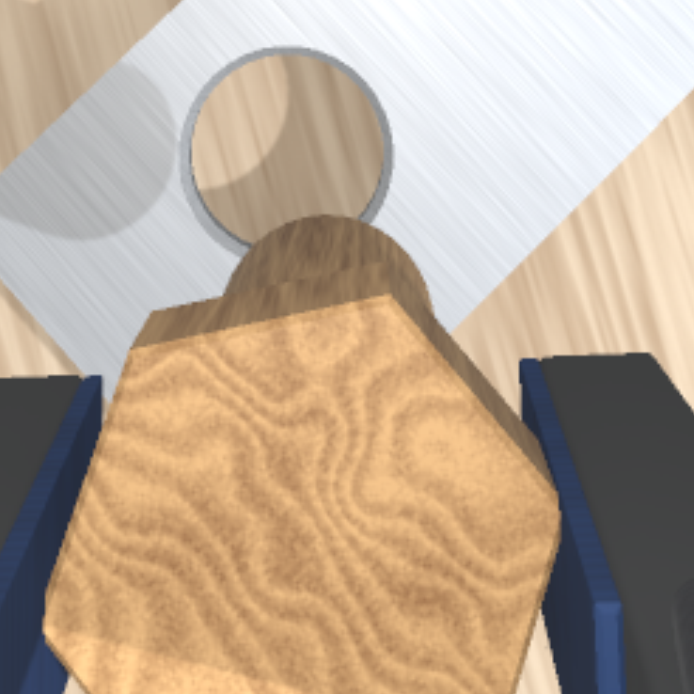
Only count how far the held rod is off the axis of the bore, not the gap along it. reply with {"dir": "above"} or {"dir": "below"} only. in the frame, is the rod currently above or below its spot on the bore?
{"dir": "below"}
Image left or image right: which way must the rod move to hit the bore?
Image left
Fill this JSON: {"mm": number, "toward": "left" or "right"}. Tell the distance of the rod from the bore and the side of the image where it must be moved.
{"mm": 6.2, "toward": "left"}
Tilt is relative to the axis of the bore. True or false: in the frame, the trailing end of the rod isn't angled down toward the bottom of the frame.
True
